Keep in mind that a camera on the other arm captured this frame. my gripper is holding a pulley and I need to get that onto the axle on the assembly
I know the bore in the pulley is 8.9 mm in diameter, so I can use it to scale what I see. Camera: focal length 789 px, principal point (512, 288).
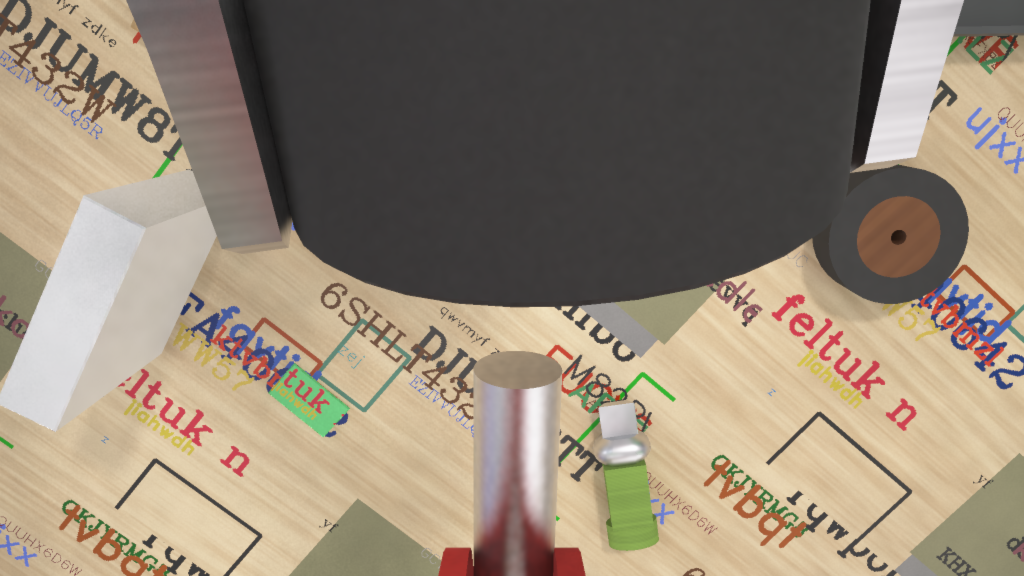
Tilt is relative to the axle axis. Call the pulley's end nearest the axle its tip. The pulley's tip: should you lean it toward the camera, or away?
toward
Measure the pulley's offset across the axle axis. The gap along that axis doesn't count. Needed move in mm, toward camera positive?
4.9 mm
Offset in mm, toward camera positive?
-4.9 mm
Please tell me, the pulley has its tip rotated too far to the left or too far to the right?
Too far to the right.
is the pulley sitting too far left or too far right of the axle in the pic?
too far right
